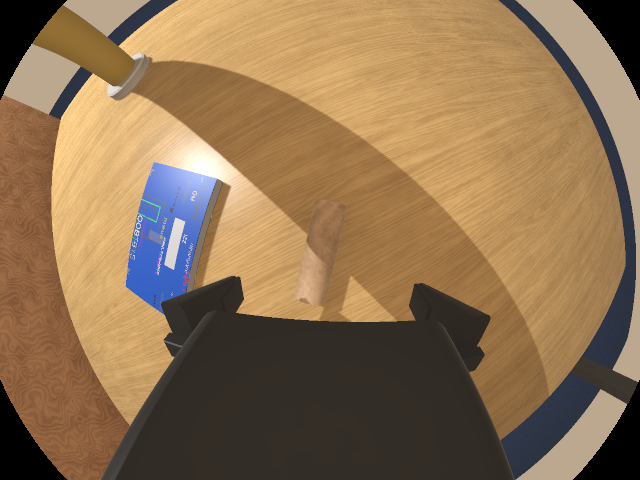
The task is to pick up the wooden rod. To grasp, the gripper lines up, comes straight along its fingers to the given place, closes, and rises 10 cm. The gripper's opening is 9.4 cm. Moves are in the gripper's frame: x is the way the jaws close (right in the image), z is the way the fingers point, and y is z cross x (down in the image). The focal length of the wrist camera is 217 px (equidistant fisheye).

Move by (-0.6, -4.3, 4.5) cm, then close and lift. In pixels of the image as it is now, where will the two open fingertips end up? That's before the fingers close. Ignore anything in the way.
(253, 197) and (392, 201)

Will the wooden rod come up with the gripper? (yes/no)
no

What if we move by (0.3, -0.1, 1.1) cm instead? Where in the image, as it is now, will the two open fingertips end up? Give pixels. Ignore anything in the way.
(253, 278) and (410, 283)

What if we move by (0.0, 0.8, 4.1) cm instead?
(264, 267) and (392, 272)
